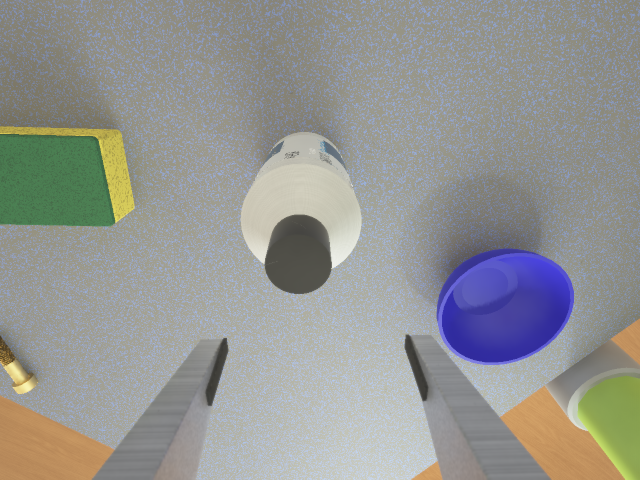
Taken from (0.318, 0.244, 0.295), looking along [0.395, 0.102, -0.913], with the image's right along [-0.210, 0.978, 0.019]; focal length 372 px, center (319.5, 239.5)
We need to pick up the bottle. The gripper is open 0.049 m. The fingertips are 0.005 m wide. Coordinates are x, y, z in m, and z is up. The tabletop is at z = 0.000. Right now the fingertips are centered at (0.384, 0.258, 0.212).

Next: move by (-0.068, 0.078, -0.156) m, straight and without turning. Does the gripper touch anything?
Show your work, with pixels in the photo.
Path of the gripper's tip: (316, 342) to (462, 106)
Height above the table: 0.212 m to 0.057 m
Nothing is in the way.
Answer: No.
